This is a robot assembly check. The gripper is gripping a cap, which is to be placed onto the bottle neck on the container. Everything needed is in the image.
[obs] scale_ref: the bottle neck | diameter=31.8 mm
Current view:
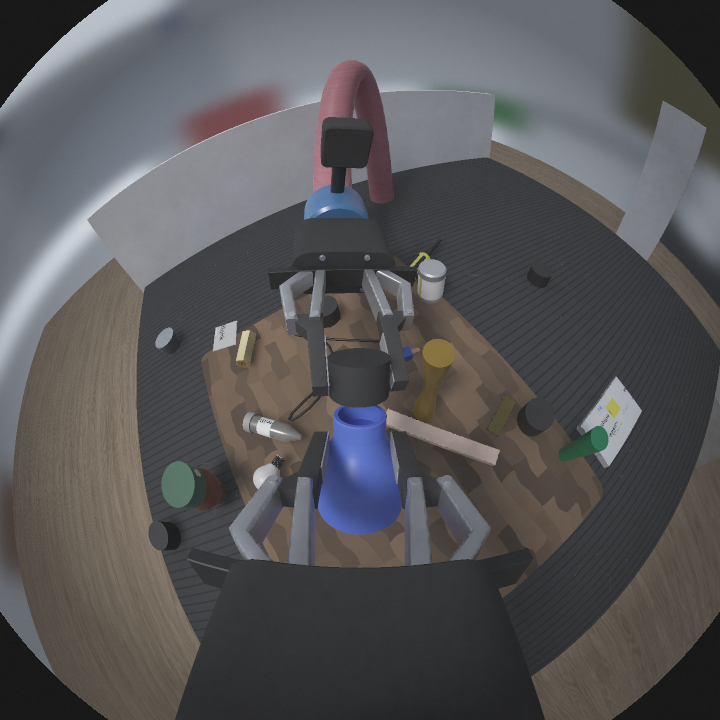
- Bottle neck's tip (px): (360, 413)
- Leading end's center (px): (359, 393)
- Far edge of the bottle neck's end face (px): (359, 401)
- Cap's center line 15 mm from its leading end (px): (359, 370)
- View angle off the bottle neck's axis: 60.0°
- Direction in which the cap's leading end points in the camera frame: [0.01, 0.95, 0.32]
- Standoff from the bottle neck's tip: 10.3 mm
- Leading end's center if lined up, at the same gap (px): (360, 398)
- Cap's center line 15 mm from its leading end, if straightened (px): (359, 369)
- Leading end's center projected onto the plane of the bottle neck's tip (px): (359, 408)
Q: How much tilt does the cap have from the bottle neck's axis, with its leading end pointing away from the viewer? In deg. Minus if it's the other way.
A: +0.1
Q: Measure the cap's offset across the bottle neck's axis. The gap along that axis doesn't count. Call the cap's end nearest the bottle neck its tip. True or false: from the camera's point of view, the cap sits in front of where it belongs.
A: False
